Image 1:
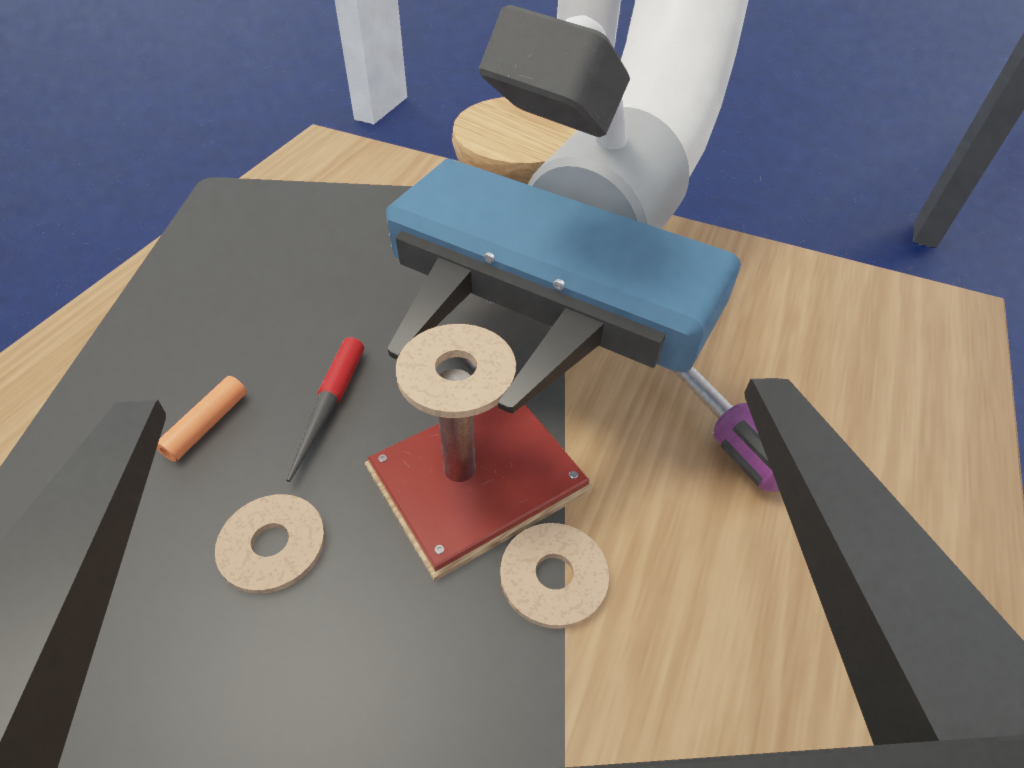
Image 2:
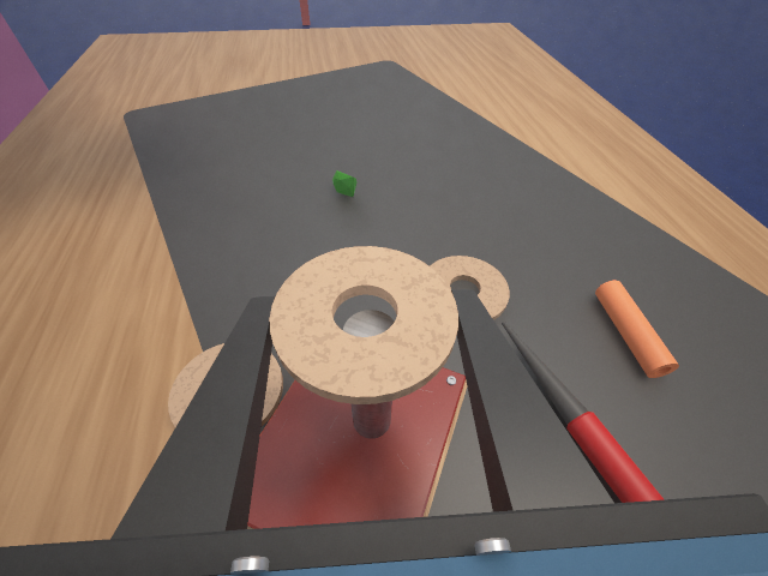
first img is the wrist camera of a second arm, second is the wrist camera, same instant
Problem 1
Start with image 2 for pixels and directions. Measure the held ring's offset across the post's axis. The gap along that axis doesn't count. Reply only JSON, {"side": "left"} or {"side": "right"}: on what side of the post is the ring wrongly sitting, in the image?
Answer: {"side": "left"}
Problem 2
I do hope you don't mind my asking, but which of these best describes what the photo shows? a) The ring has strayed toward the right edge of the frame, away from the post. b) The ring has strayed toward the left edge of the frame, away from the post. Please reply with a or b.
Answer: b
